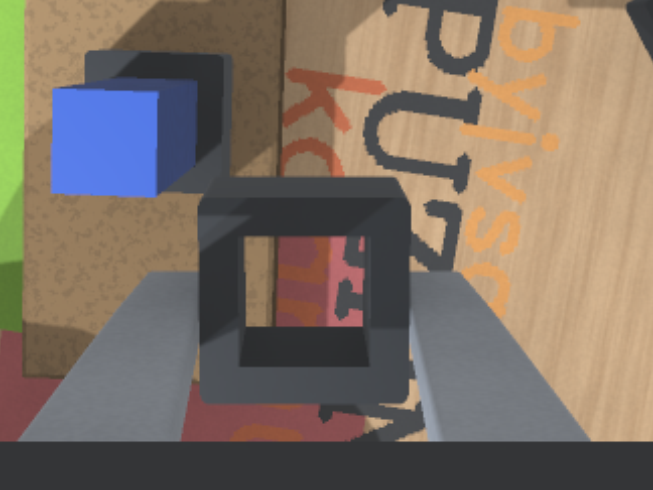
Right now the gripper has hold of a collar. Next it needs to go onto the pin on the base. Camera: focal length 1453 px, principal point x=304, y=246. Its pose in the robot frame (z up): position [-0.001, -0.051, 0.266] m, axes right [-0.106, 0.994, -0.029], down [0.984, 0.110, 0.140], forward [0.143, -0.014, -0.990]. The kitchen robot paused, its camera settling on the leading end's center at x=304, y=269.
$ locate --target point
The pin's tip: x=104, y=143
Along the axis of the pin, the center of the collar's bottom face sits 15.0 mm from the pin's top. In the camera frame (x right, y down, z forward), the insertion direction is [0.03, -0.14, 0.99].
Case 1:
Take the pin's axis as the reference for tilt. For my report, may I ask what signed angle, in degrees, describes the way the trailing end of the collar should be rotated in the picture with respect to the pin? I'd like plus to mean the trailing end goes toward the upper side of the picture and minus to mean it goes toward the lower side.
+1.7°
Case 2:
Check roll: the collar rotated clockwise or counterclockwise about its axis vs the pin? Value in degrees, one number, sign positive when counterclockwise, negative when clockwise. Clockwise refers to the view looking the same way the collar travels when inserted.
2.0
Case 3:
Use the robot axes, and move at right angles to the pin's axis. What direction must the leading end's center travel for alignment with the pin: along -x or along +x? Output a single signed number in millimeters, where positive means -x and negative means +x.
11
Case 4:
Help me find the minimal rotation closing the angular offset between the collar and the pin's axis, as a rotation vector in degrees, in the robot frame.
[2, -1, 0]
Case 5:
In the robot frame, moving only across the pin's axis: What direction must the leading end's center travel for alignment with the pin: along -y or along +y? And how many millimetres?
27 mm -y
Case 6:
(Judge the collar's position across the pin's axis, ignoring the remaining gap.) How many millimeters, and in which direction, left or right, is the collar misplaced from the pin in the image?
25 mm, right
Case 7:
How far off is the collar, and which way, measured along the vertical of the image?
13 mm toward the bottom
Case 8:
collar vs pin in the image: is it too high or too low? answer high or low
low
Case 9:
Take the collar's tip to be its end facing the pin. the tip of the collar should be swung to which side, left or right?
right
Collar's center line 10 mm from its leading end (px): x=304, y=286
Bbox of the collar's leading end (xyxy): [209, 175, 399, 361]
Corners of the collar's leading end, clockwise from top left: x=209, y=175, x=399, y=175, x=397, y=361, x=211, y=361
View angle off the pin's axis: 10.3°
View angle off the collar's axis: 10.6°
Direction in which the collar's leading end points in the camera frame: [0.00, -0.17, 0.99]
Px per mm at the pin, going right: 8.0
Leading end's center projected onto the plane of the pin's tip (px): x=307, y=250
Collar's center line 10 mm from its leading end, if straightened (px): x=301, y=283
